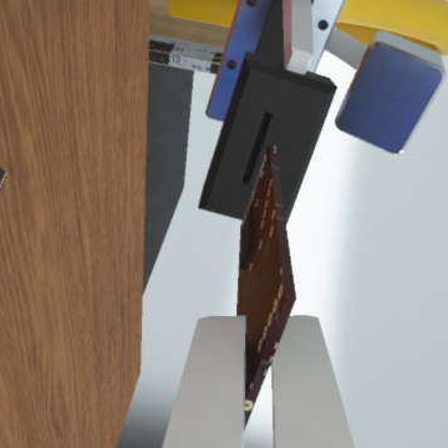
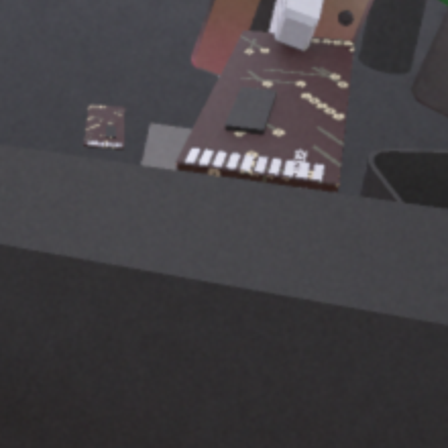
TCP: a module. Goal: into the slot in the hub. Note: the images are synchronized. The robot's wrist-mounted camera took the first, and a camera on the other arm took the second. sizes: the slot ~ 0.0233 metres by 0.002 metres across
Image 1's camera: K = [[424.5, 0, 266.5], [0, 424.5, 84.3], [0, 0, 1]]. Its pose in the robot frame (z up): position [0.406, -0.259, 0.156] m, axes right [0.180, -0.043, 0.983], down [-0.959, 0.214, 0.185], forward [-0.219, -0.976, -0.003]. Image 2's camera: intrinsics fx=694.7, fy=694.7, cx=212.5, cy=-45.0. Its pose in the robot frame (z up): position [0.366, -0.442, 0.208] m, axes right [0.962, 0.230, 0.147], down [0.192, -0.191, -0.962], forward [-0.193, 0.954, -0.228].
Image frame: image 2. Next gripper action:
It's lined up and straight, so guide it straight in.
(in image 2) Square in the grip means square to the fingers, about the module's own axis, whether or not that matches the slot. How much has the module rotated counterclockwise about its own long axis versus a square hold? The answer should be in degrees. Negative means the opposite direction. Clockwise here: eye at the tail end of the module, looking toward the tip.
-18
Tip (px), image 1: [257, 186]
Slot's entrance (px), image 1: [256, 148]
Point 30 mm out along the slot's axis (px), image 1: [257, 197]
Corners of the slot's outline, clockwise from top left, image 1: [264, 112], [271, 114], [247, 184], [241, 182]
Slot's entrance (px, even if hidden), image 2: [211, 307]
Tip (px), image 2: [254, 177]
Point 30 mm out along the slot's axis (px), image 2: [261, 155]
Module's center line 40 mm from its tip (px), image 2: [291, 59]
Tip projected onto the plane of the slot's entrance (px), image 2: [212, 307]
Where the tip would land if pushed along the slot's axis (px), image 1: [256, 148]
